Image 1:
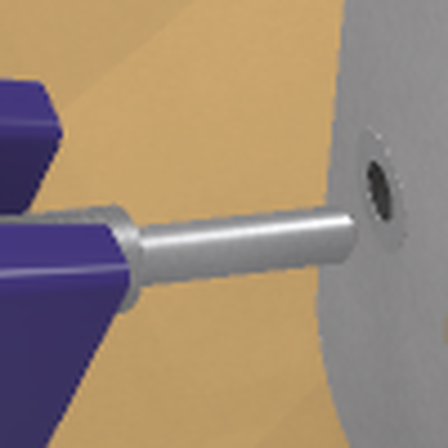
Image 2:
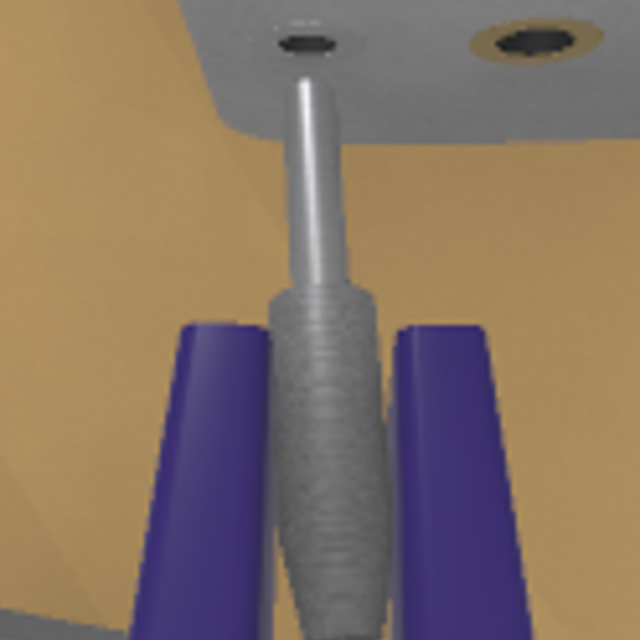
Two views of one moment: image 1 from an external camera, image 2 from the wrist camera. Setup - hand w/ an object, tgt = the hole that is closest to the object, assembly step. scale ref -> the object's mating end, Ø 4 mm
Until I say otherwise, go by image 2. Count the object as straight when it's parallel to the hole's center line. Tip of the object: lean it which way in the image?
Right
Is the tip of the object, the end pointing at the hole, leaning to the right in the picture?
No
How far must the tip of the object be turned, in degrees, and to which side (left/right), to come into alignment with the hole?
3 degrees, right
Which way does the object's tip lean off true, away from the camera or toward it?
Away
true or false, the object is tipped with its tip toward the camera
false
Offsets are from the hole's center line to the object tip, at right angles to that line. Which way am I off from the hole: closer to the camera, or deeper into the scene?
Deeper into the scene.
